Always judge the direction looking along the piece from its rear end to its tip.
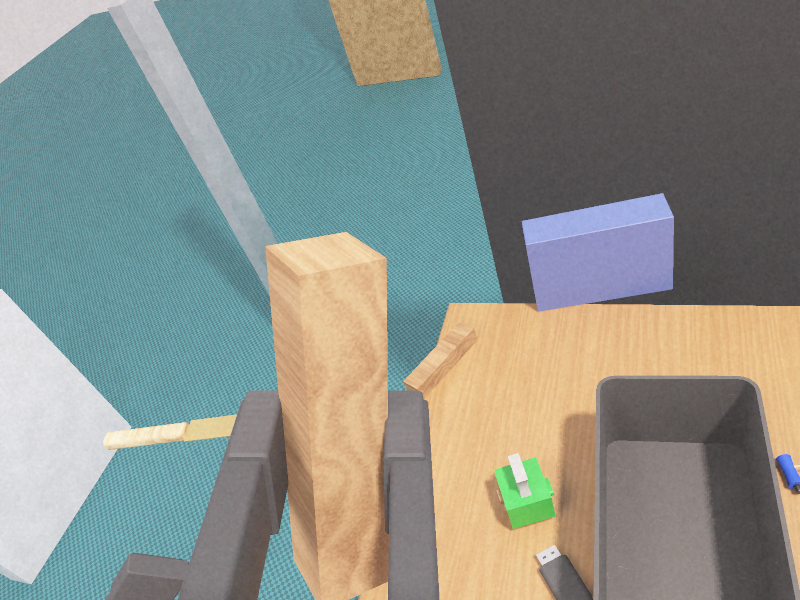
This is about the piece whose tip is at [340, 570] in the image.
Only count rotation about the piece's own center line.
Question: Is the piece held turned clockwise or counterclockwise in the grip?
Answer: Counterclockwise
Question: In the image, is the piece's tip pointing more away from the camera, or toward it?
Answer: Away
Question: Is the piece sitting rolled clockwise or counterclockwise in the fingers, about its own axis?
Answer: Counterclockwise
